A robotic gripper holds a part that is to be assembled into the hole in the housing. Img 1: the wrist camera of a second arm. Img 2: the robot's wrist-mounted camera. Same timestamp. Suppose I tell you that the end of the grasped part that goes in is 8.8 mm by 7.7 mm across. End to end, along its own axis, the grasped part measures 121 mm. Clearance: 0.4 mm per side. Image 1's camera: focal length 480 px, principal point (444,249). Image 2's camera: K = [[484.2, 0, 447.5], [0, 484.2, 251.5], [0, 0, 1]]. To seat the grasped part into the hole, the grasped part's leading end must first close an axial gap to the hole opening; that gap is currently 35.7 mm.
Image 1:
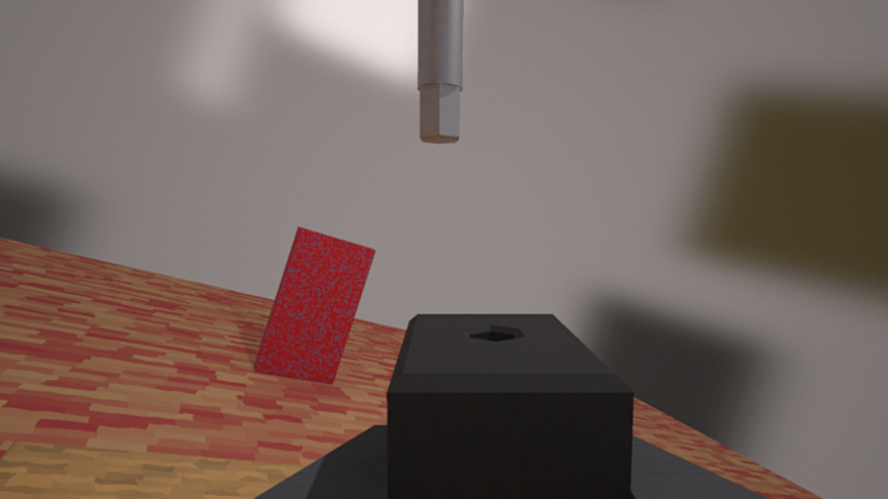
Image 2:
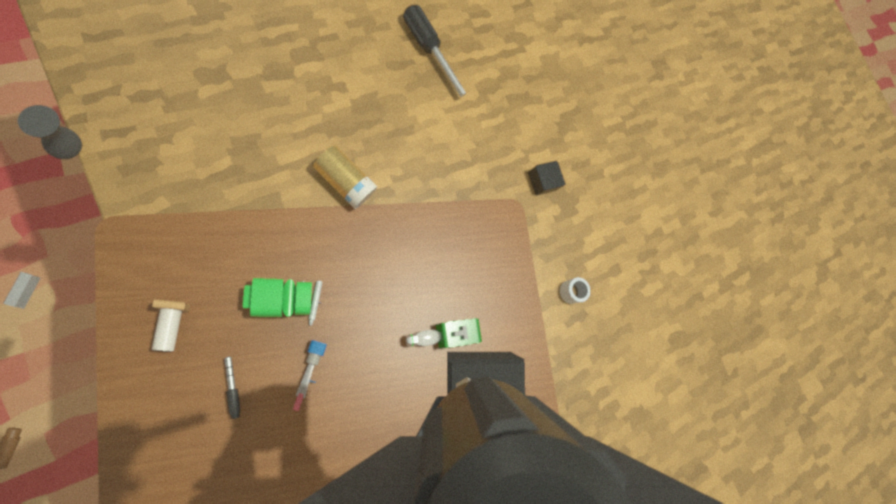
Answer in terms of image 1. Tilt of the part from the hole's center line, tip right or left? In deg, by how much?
1 deg left
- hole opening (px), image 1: (493,332)
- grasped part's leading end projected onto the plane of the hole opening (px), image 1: (439,319)
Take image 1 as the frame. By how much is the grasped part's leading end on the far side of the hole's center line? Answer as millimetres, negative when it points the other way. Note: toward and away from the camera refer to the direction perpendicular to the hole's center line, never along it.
10.0
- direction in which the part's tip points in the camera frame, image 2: [-0.02, 0.14, 0.99]
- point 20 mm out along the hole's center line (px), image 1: (494,222)
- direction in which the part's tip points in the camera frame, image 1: [-0.01, 1.00, 0.07]
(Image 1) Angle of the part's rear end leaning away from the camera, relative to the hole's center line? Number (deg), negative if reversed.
1
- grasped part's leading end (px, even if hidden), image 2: (467,390)
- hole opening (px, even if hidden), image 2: (487,403)
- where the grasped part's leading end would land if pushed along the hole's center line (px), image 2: (463,377)
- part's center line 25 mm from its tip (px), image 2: (471,402)
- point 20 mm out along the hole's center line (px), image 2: (491,412)
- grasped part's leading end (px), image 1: (439,141)
